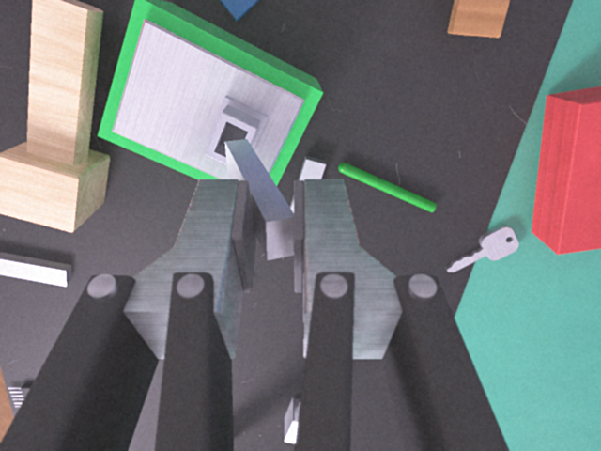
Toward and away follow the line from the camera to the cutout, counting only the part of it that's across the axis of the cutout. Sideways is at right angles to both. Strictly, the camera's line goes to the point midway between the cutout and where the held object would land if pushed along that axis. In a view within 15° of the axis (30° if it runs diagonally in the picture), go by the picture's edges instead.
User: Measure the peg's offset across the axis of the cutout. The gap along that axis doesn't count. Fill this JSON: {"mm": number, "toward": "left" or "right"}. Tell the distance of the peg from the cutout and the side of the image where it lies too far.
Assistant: {"mm": 3.8, "toward": "right"}

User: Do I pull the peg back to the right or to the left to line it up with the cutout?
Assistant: left

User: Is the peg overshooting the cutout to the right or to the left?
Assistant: right

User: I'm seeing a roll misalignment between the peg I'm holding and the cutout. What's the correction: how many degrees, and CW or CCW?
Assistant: 26° CW

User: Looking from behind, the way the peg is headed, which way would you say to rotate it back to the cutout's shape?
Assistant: Clockwise.

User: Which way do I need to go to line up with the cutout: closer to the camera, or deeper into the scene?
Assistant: Deeper into the scene.

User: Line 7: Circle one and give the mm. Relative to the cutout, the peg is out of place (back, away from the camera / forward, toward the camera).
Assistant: Forward, toward the camera, 2.5 mm

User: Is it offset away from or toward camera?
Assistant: Toward

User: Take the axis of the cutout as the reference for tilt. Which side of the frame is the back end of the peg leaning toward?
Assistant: Right
